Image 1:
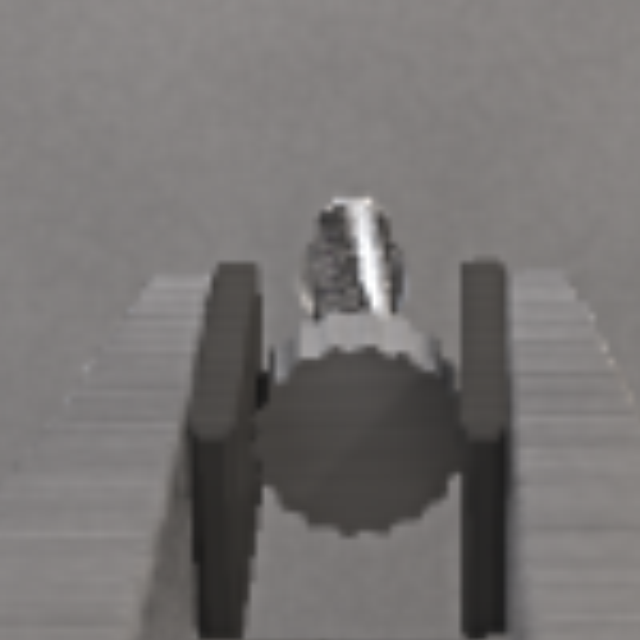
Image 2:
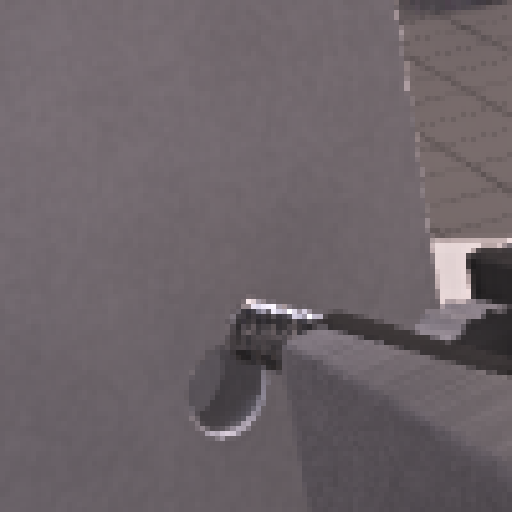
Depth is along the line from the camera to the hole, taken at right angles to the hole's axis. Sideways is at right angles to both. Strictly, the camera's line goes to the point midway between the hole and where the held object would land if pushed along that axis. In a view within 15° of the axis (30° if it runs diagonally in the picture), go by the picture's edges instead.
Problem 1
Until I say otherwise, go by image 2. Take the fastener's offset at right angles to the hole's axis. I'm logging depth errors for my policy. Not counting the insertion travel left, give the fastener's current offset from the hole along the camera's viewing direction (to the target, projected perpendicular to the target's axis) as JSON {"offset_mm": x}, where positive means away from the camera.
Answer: {"offset_mm": -2}
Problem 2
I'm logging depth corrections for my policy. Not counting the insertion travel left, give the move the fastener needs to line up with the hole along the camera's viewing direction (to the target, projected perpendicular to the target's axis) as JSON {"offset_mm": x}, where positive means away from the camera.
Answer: {"offset_mm": 2}
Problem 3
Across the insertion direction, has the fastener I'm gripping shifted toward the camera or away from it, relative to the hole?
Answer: It has shifted toward the camera.
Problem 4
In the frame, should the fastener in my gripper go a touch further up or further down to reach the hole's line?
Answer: down
